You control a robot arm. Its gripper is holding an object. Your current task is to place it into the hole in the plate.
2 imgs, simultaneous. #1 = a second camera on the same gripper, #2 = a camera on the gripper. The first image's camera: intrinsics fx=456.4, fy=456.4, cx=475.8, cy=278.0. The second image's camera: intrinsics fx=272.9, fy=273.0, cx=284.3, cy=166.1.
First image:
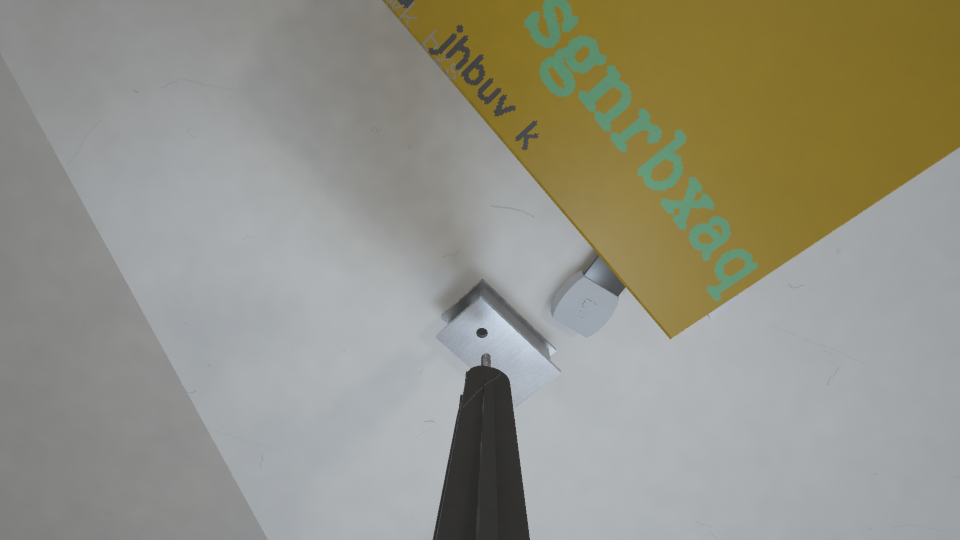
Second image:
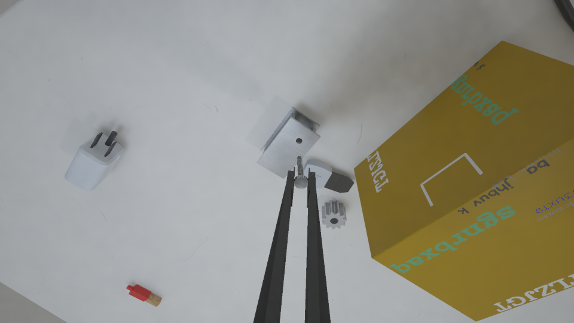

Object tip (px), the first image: (486, 357)
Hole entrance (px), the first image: (481, 333)
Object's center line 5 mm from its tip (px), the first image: (486, 363)
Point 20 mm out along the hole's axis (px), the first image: (480, 357)
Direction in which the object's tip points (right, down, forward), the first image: [0.03, -0.30, 0.95]
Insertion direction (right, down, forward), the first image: [0.04, -0.38, 0.92]
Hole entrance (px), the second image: (299, 140)
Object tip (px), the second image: (299, 157)
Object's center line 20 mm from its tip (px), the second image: (300, 173)
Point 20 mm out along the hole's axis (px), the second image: (297, 154)
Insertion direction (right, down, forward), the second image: [0.09, -0.57, 0.81]
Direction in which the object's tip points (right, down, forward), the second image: [0.01, -0.57, 0.82]
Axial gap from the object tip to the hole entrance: 21.5 mm
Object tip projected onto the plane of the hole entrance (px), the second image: (300, 143)
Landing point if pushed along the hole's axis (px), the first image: (487, 331)
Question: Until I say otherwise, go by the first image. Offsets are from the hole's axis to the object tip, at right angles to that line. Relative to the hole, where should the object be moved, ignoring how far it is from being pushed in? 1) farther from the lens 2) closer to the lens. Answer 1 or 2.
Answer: 1
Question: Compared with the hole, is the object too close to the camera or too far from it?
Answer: Too close
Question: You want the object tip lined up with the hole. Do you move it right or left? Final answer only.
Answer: Left
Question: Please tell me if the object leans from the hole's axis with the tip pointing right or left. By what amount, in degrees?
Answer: 1° left
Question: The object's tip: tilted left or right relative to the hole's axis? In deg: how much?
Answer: 1° left
